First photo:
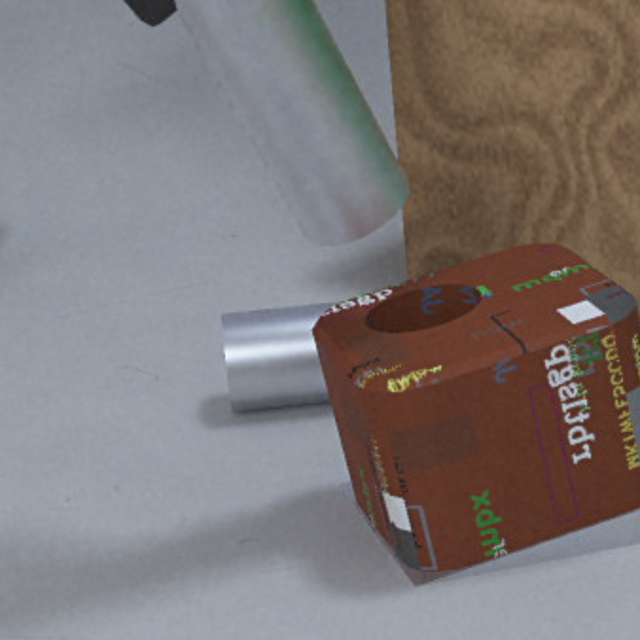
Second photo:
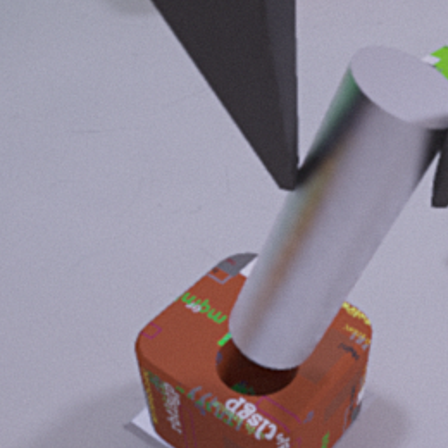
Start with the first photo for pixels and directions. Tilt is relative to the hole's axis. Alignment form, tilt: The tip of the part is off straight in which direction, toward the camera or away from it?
The tip is off straight by 14° away from the camera.
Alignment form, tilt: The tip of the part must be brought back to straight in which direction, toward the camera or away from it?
The tip must be brought back 14° toward the camera.
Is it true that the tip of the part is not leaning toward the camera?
Yes
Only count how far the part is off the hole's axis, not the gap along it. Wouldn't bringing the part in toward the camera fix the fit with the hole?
Yes
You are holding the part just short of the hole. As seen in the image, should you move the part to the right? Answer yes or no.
Yes
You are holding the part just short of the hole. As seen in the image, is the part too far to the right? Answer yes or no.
No
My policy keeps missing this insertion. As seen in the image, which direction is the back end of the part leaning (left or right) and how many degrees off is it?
Left, 13 degrees
